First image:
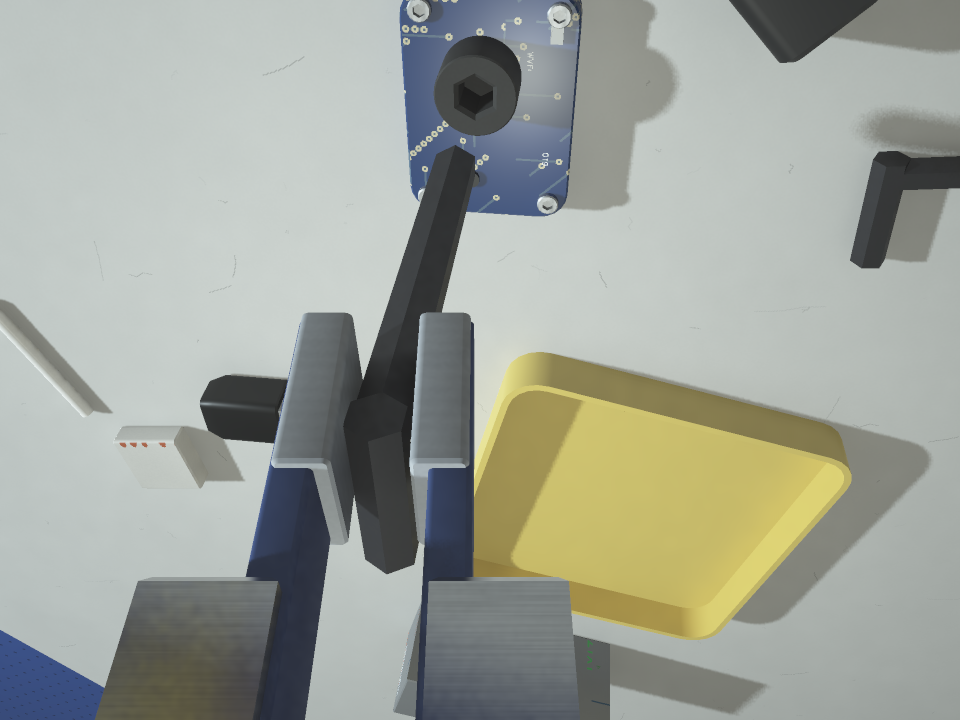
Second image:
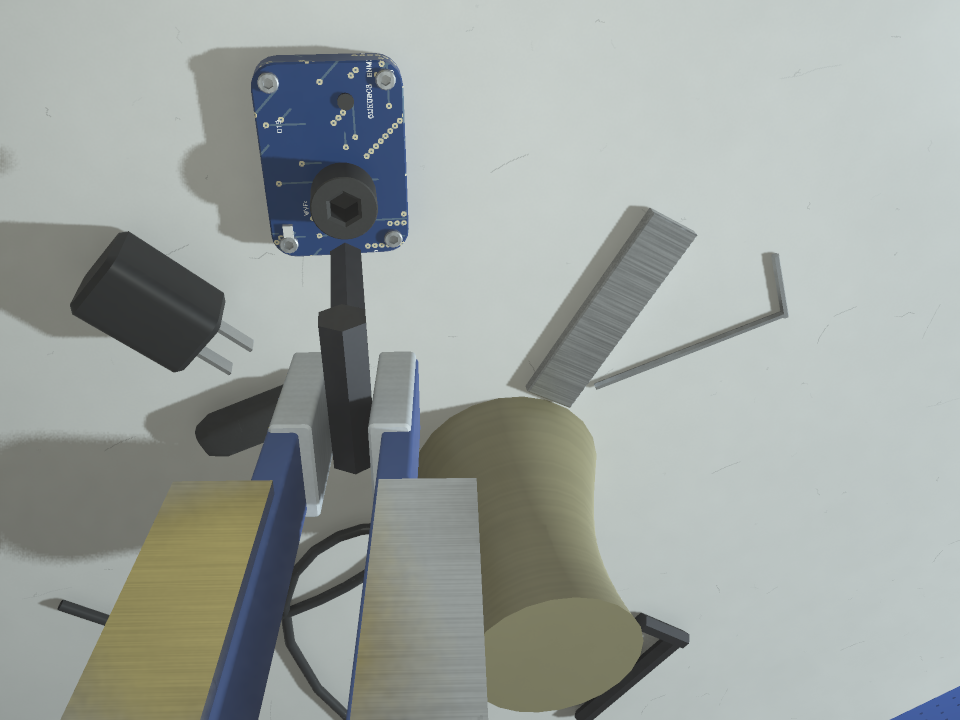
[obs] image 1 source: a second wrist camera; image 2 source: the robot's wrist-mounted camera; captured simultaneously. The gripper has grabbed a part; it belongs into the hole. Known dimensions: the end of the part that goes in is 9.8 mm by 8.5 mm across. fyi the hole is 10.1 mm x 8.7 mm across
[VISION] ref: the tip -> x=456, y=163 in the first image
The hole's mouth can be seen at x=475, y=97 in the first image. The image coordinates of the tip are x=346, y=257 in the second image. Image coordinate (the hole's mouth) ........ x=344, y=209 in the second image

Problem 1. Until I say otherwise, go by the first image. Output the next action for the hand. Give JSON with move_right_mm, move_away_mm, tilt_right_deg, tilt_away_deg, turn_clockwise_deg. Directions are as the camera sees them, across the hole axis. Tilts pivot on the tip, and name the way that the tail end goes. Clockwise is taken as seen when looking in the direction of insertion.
{"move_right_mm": 0.0, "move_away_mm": -0.1, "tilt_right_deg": 0, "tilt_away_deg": 0, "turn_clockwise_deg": 0}
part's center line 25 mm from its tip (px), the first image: x=438, y=226
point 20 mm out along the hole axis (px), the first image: x=464, y=134
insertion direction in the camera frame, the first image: [0.12, -0.67, 0.73]
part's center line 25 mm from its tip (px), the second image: x=347, y=300
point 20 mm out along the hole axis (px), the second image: x=345, y=236
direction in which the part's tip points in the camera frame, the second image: [-0.15, -0.55, 0.82]
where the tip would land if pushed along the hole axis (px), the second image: x=344, y=209
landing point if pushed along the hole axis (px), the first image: x=475, y=97
